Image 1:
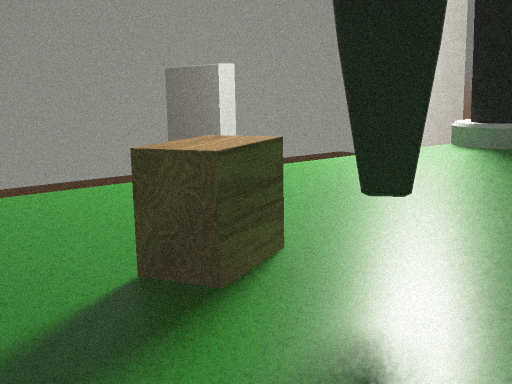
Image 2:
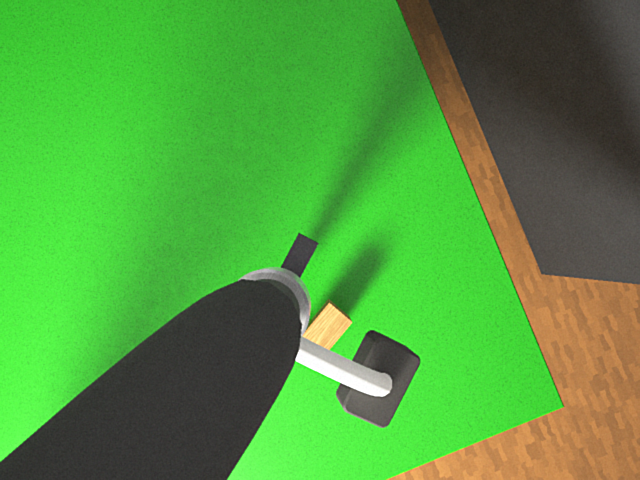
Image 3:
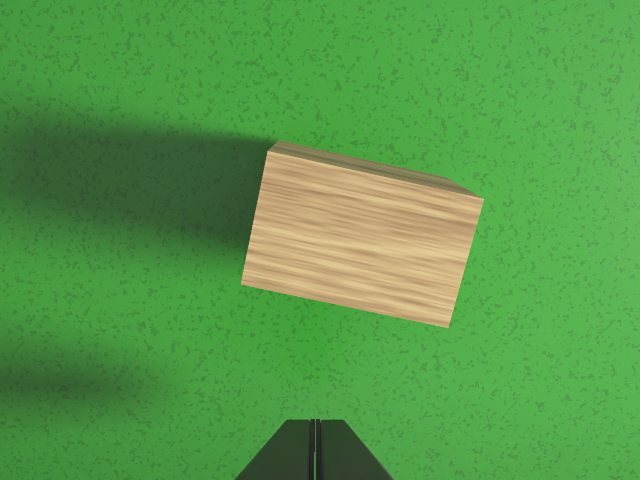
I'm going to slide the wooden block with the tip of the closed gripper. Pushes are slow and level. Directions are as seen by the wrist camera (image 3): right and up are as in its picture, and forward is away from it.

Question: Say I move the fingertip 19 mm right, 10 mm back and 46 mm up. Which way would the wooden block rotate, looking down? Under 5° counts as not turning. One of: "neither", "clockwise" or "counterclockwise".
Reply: counterclockwise
